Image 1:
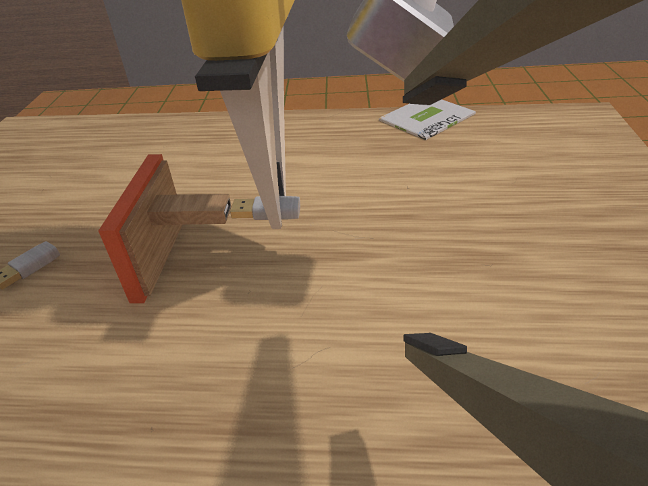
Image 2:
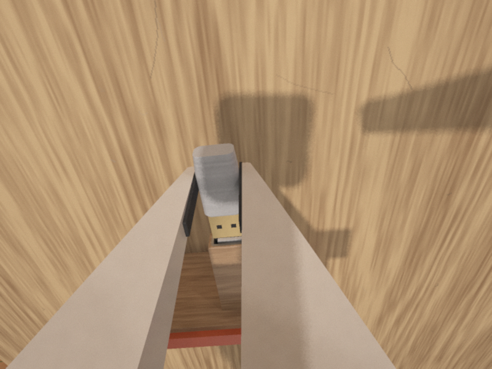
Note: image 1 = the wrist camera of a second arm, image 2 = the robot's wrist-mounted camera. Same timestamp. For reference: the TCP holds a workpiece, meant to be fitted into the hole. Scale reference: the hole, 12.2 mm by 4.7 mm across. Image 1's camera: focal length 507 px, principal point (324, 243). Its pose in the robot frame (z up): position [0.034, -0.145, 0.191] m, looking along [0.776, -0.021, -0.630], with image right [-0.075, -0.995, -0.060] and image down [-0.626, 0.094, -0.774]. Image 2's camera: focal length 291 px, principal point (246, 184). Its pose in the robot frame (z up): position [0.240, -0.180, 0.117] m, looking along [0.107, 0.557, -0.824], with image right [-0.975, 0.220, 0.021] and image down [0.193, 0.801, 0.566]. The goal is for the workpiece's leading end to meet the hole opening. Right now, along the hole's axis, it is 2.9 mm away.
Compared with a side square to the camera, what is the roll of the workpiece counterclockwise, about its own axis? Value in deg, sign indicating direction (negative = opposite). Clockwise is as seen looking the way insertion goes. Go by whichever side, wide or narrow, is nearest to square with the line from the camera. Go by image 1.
35
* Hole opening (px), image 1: (227, 208)
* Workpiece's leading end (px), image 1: (232, 208)
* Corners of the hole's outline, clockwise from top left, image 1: (229, 198), (230, 205), (225, 218), (224, 211)
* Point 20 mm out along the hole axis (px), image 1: (264, 208)
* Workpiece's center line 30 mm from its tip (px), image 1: (287, 207)
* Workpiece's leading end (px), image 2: (228, 233)
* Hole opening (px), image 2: (229, 238)
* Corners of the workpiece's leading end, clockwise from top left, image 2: (213, 230), (244, 228), (244, 236), (212, 238)
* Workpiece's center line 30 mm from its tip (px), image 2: (216, 166)
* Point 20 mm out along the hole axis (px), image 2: (222, 198)
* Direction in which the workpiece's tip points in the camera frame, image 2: [0.10, 0.82, 0.56]
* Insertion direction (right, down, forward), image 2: [0.09, 0.82, 0.57]
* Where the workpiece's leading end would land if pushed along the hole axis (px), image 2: (229, 238)
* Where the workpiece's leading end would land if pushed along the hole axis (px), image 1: (227, 208)
